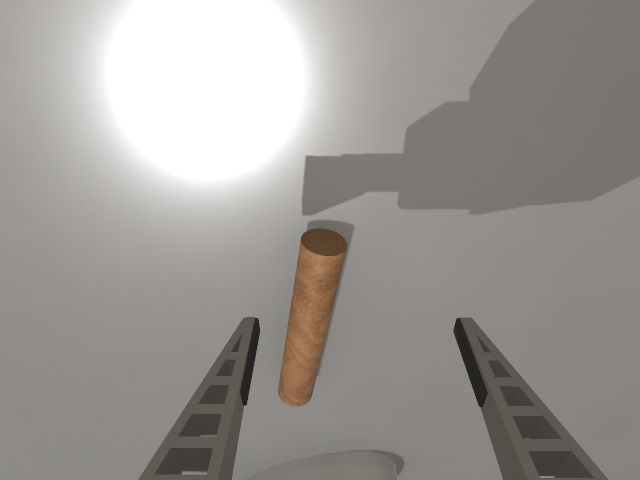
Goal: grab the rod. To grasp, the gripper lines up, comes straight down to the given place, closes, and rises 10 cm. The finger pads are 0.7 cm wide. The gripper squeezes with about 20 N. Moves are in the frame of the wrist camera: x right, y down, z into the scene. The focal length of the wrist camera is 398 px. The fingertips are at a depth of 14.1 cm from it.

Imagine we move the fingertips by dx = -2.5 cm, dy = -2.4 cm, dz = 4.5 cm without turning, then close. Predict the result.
It's held firmly, and lifts cleanly.

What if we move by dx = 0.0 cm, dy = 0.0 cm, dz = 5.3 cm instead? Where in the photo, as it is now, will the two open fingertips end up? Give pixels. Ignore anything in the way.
(276, 301) and (417, 301)

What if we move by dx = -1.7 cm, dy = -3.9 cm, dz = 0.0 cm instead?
(212, 214) and (407, 213)
